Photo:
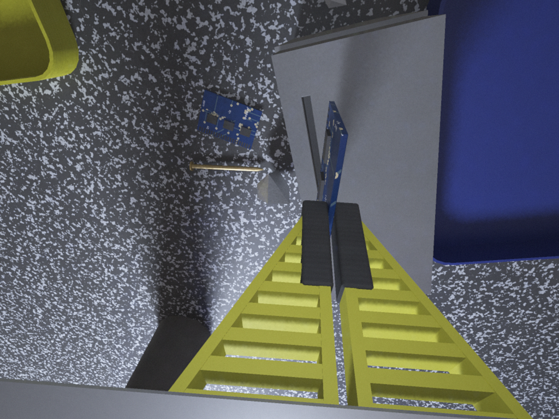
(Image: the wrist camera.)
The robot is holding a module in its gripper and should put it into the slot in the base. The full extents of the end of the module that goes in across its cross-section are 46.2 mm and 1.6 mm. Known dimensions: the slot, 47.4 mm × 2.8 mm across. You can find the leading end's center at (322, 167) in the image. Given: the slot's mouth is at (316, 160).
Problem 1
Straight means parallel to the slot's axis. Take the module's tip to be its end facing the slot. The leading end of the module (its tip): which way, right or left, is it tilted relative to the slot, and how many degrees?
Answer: Left, 3°
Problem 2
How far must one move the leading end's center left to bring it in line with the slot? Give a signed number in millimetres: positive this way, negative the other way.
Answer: 2.3
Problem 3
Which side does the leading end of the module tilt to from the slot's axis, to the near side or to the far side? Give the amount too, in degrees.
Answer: 1° to the near side
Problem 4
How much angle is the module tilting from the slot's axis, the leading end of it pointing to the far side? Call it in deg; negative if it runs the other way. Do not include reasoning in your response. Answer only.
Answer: -1
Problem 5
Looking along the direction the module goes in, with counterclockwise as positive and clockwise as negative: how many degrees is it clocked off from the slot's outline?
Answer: -15°
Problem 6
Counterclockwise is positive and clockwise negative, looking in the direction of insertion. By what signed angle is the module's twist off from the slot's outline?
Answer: -15°
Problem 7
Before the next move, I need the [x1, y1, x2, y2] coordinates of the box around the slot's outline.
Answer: [301, 95, 328, 213]
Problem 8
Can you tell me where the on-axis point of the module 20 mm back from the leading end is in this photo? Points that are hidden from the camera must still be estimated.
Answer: (326, 195)
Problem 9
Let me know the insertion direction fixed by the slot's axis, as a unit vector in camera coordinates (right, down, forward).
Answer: [0.11, -0.52, 0.85]
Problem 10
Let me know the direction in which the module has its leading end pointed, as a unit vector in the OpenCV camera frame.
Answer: [0.05, -0.54, 0.84]
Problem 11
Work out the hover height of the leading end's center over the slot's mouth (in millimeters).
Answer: 6.8
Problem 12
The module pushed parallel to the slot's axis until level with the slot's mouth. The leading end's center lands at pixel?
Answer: (322, 160)
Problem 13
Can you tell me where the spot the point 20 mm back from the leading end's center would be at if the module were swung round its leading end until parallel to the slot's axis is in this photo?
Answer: (323, 194)
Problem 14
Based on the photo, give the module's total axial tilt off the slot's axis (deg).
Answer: 3
